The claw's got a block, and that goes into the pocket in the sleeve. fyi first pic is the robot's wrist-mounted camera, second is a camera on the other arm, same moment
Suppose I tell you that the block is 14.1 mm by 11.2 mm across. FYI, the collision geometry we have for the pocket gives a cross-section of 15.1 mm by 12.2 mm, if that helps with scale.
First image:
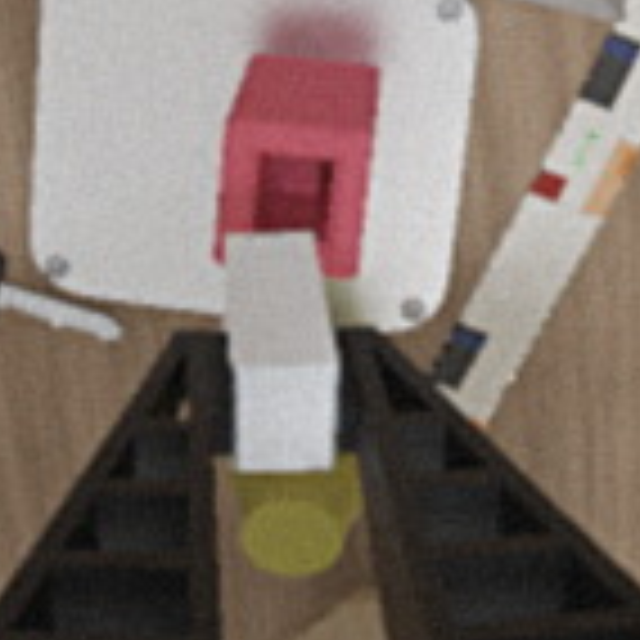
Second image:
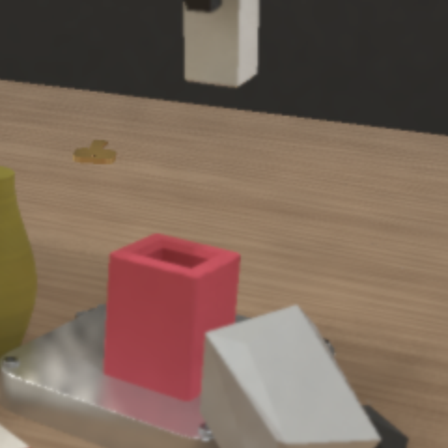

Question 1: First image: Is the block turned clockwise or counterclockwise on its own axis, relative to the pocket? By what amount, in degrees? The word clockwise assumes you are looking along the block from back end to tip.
4° counterclockwise

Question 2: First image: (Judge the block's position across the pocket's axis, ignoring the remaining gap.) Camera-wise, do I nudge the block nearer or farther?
farther

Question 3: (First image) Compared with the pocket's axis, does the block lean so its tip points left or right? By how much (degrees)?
9° left

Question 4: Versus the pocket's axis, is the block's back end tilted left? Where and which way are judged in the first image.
No

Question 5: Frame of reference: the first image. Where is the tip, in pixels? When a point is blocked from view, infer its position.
[267, 278]

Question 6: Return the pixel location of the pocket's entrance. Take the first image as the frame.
[291, 201]

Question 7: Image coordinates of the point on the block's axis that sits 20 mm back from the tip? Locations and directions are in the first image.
[276, 351]

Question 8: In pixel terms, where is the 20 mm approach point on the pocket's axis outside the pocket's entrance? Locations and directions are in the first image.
[279, 253]

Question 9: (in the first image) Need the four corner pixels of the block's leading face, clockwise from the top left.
[229, 236], [306, 235], [304, 319], [228, 320]

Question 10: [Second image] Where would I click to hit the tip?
[220, 78]

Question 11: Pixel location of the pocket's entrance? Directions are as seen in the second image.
[175, 253]

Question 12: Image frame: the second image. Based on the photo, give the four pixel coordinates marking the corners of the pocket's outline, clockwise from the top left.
[138, 252], [163, 241], [212, 253], [188, 265]

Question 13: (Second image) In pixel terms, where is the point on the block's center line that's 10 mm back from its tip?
[221, 38]

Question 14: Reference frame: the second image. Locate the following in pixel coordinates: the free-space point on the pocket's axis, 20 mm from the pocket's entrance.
[180, 179]

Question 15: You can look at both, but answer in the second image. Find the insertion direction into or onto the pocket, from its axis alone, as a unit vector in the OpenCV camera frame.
[-0.05, 0.95, 0.30]

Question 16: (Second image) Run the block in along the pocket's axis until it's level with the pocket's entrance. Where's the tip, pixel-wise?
[206, 261]

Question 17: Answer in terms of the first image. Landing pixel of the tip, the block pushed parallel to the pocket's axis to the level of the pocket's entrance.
[299, 149]

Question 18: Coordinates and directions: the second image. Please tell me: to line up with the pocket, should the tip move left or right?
Left
